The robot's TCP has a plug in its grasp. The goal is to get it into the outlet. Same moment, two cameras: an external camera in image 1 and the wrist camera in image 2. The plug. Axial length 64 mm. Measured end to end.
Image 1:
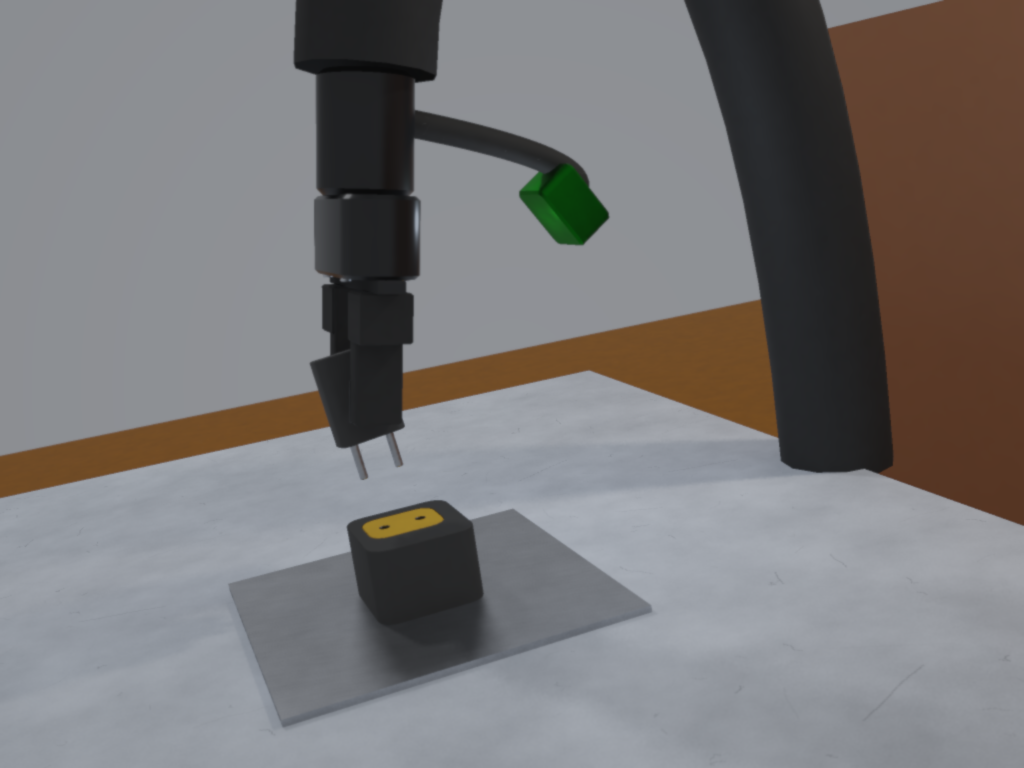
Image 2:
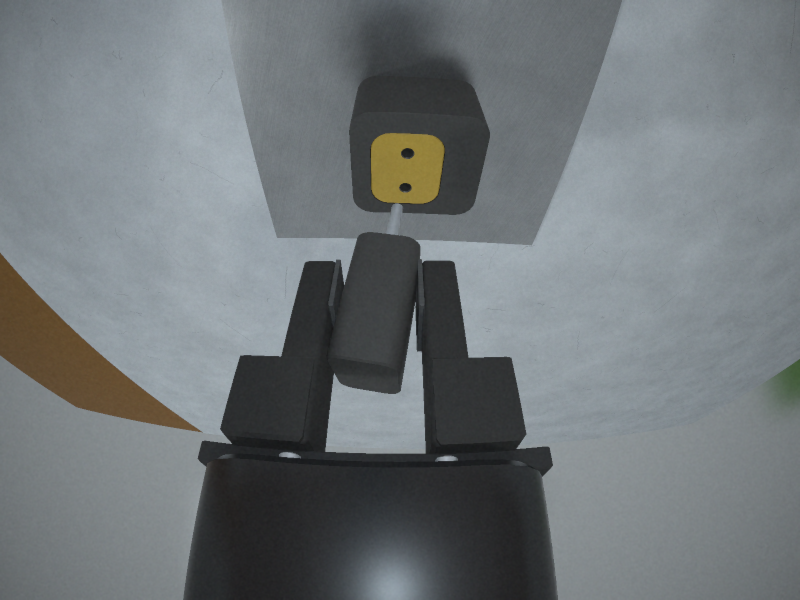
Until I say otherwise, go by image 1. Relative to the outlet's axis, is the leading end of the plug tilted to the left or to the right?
Right
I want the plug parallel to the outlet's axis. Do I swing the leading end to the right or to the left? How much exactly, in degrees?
8 degrees left
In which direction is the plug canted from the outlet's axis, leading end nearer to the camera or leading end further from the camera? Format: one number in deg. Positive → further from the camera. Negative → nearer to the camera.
-7
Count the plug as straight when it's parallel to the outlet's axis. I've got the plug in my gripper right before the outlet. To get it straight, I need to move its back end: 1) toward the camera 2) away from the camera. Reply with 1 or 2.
1
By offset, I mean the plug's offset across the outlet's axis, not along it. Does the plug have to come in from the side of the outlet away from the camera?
Yes
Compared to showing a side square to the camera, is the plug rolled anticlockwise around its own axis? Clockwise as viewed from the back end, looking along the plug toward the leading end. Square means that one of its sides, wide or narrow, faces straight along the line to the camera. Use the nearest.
Yes
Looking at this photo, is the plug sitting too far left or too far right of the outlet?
It's sitting too far left.
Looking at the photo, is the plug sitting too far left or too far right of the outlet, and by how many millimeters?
Too far left, 5.7 mm
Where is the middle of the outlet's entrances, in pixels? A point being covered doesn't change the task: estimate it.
[402, 522]
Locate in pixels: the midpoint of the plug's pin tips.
[382, 472]
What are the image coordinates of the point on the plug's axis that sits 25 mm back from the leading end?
[367, 425]
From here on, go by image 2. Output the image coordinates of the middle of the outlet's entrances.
[406, 171]
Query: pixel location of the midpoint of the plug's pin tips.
[398, 222]
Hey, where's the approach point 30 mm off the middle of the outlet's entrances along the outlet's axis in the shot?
[407, 218]
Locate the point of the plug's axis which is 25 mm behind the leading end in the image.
[386, 275]
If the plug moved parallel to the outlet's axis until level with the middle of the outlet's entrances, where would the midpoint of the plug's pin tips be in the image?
[398, 180]
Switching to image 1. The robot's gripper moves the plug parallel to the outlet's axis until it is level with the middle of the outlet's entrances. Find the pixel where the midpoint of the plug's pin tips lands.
[391, 523]
